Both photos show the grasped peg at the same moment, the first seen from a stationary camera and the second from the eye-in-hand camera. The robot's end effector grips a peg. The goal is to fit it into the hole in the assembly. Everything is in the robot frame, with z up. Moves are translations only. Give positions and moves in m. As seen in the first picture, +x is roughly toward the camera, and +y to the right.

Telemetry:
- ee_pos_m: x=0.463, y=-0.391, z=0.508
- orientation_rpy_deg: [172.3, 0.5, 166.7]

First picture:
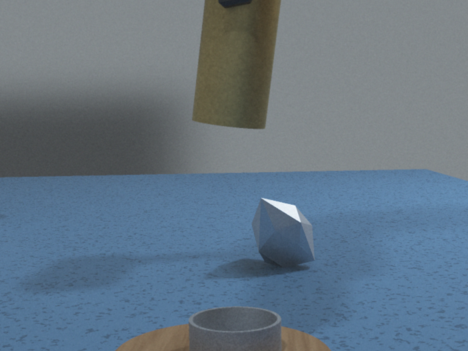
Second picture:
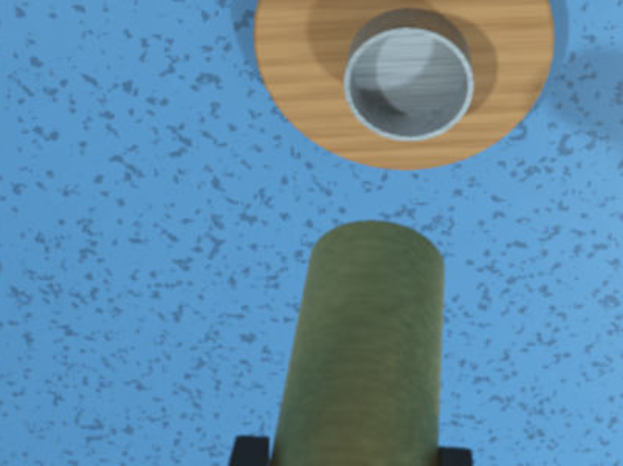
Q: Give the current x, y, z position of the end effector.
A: x=0.463, y=-0.391, z=0.508

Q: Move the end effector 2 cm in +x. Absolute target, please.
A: x=0.483, y=-0.391, z=0.508

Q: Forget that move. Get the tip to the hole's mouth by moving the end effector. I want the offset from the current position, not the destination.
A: x=-0.004, y=0.001, z=-0.061
